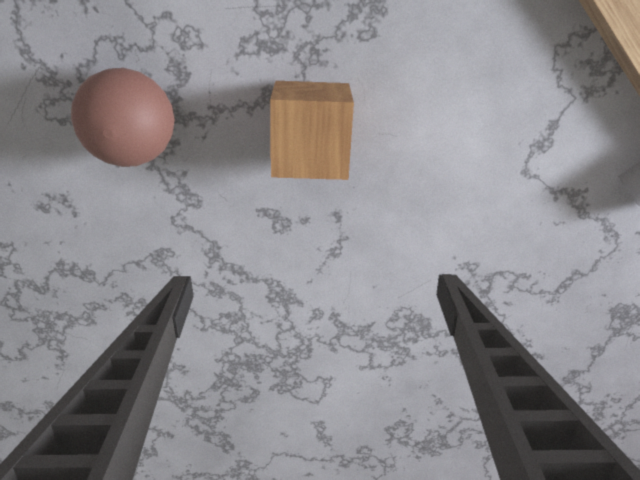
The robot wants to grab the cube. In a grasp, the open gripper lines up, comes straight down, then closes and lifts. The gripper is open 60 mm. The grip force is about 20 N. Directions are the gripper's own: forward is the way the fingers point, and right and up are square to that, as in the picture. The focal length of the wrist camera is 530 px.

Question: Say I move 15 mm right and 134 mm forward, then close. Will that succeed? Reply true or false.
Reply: false
